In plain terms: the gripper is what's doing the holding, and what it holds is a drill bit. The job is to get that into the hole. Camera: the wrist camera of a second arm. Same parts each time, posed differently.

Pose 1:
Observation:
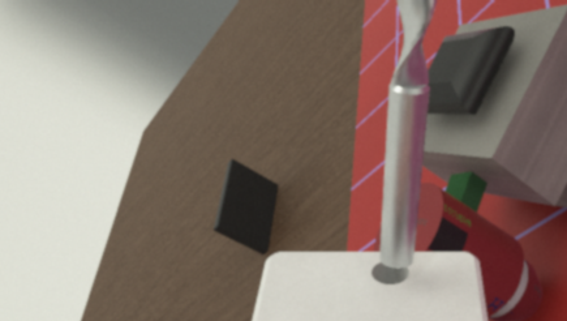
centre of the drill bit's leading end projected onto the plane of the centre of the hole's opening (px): (396, 279)

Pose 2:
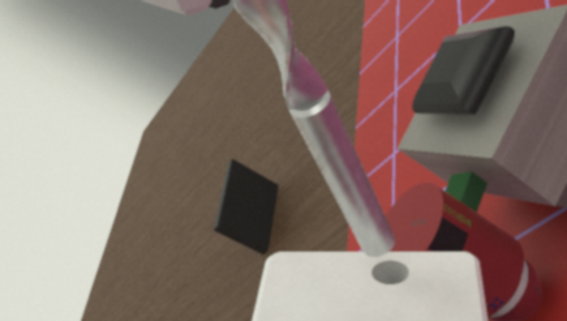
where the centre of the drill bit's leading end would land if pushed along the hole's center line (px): (380, 278)

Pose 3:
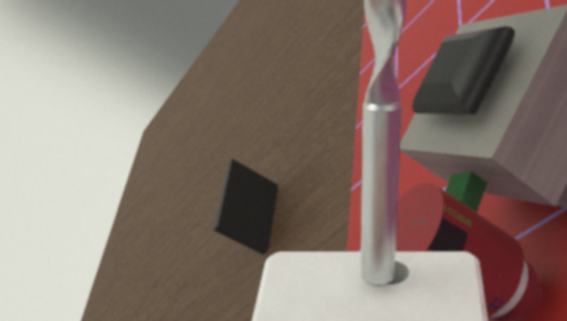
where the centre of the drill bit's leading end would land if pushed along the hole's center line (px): (377, 280)

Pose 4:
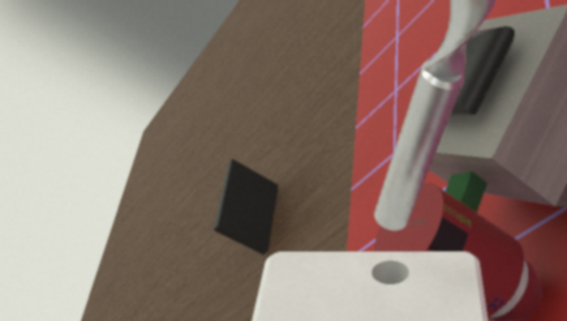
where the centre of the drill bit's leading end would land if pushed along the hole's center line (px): (391, 266)

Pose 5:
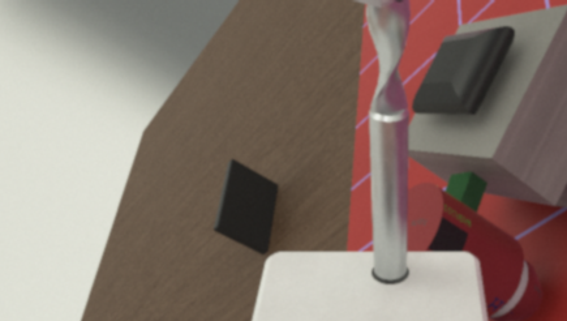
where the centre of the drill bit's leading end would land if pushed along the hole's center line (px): (390, 272)

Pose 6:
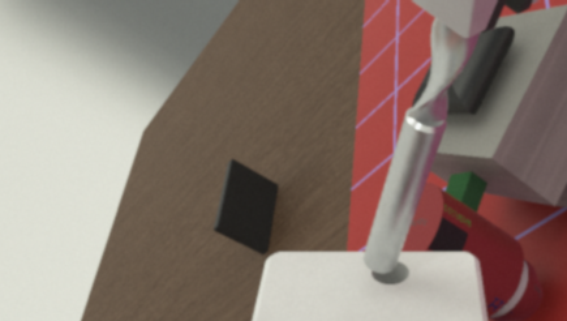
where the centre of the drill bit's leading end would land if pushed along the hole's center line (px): (379, 277)

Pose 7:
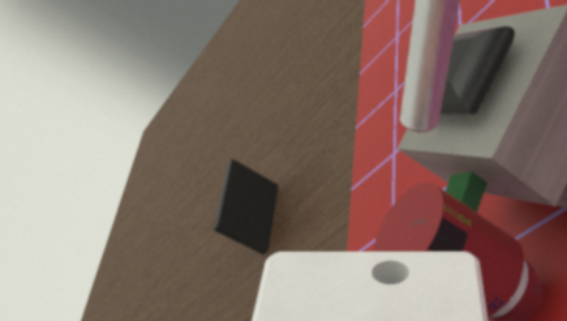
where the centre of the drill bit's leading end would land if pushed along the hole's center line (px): (415, 264)

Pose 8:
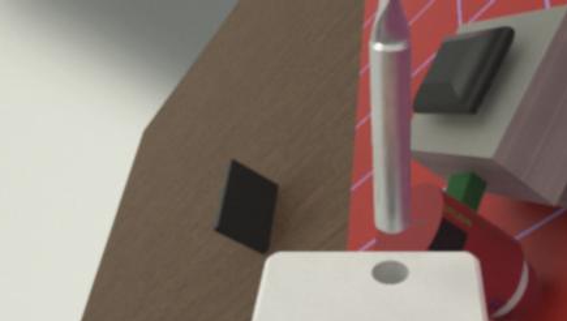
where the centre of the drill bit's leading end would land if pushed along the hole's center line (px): (392, 272)
